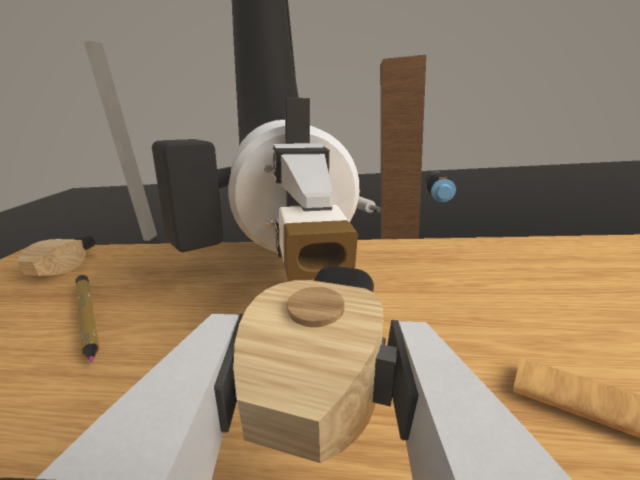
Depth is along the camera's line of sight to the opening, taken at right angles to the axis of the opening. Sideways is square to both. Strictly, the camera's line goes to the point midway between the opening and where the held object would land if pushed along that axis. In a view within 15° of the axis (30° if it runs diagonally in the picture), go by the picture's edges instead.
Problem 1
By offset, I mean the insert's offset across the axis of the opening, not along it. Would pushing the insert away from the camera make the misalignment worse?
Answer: No
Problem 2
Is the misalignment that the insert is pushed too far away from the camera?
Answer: No
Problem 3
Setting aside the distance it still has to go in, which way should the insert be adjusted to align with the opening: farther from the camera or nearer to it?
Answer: Farther
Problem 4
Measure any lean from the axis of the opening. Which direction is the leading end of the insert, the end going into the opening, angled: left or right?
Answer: right
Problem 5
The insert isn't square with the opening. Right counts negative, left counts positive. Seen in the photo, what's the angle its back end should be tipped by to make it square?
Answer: -26°
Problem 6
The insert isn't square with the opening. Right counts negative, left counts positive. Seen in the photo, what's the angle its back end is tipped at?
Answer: 26°
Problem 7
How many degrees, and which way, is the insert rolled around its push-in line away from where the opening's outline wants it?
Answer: 3° counterclockwise.
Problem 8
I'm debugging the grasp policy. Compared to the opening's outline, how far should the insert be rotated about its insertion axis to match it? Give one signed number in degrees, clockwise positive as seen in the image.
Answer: 3°
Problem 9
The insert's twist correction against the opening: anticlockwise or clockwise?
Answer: The twist correction is clockwise.
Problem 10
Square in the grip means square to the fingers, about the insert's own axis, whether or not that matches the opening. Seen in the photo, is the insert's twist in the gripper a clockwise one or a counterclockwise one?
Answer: It's a counterclockwise twist.
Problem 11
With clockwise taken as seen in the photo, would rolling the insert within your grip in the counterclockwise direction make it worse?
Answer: Yes
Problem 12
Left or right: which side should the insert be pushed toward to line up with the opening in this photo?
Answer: left
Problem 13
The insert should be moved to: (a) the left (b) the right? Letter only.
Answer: a
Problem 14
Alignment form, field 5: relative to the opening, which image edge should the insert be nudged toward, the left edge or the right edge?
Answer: Left edge
